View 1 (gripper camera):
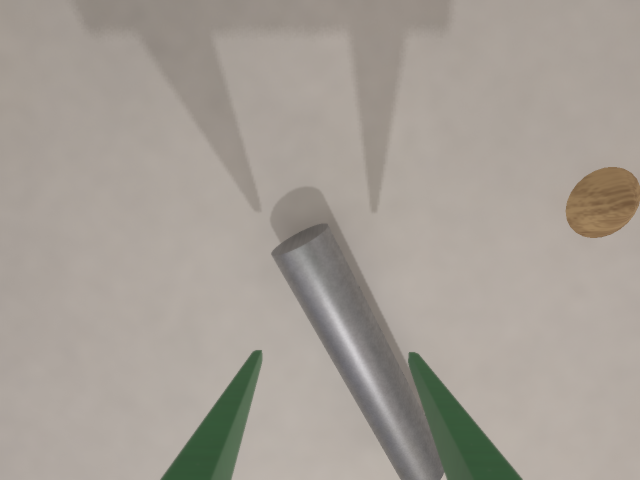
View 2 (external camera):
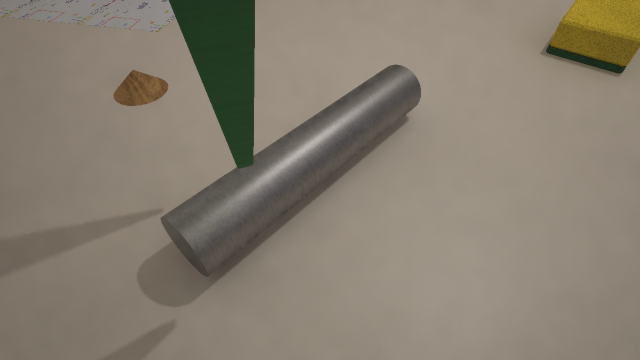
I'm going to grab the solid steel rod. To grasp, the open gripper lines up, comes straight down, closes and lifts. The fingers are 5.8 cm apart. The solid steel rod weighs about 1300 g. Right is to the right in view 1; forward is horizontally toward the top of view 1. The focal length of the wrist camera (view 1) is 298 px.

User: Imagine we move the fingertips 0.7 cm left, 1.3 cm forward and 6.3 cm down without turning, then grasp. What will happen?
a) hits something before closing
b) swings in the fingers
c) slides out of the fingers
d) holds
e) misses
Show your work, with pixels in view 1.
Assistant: Open fingertips: (271, 267) and (370, 268)
Their height above the table: 0.7 cm
Way in: clear.
The fingers overlap it by 2.8 cm from their tips.
Width at the pads: 4.1 cm
Once gripped, the pads press on it about 25° from head-on.
Weight: about 1300 g
Center of mass: (366, 363), 6.4 cm horizontally from the middle of where it's gripped
That's more twist than the pads can resist.
Answer: b

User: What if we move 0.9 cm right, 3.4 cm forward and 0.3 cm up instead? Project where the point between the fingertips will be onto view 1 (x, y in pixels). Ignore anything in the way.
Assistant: (363, 281)

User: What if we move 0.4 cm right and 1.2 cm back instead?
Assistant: (344, 380)

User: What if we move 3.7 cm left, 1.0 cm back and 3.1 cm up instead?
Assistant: (218, 448)

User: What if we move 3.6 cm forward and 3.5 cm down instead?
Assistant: (333, 242)

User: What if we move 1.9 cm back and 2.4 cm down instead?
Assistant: (333, 356)

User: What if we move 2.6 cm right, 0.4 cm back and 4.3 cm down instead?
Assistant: (380, 310)

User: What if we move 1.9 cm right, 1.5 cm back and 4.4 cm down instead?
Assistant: (366, 328)
